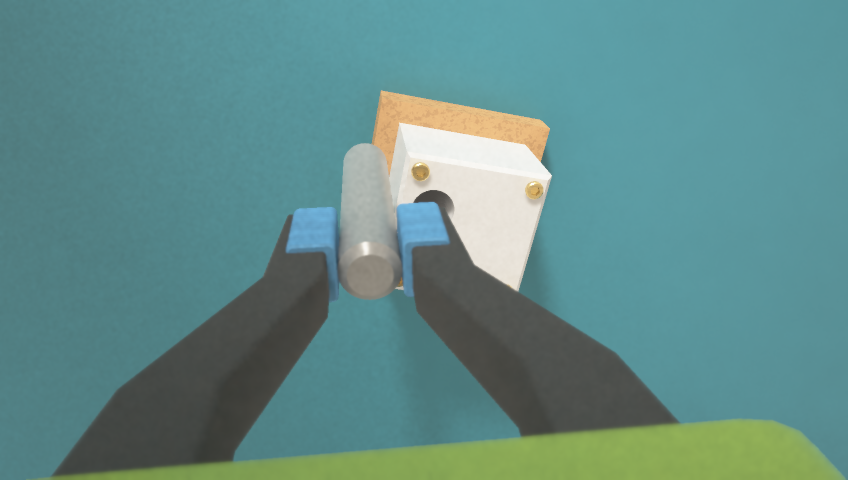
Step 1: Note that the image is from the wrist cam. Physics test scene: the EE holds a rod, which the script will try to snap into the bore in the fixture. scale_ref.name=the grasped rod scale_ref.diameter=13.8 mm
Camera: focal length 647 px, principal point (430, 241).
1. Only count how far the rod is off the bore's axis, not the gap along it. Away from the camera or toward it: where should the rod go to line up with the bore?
Away from it
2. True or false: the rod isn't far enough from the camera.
True
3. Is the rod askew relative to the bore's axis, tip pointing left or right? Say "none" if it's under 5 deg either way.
none
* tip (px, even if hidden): (365, 162)
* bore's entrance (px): (432, 210)
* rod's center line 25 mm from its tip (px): (366, 188)
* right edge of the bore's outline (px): (454, 206)
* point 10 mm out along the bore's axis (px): (436, 221)
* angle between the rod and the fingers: 1 deg
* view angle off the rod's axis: 17 deg
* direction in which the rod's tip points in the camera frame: [-0.10, -0.41, 0.91]
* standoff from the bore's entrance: 0.0042 m
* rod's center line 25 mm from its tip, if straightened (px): (366, 188)
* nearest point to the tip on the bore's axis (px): (434, 215)
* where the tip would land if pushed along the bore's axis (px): (364, 158)
